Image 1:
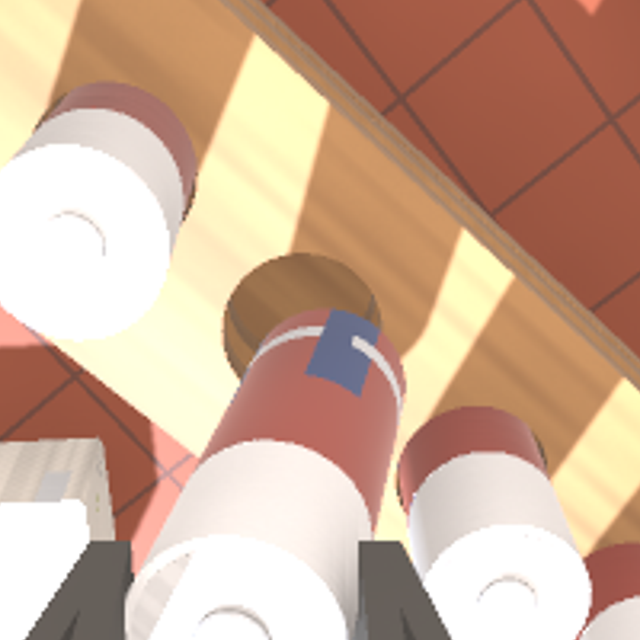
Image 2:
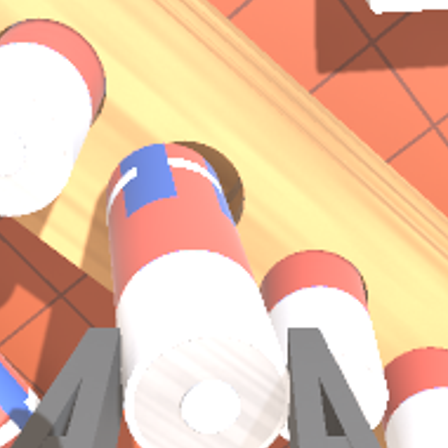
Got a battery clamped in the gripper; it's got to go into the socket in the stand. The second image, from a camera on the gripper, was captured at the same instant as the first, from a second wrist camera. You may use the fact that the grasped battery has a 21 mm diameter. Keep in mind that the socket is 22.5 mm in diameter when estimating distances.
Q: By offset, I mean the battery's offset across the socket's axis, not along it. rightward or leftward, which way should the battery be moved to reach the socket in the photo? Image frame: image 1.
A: leftward

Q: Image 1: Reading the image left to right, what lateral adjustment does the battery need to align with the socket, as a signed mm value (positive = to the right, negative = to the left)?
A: -3.3 mm

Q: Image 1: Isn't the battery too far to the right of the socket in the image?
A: Yes

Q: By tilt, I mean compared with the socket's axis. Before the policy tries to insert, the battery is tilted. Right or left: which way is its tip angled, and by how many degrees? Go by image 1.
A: Right, 8.3 degrees

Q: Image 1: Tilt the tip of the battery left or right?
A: Left

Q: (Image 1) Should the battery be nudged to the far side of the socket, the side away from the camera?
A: No
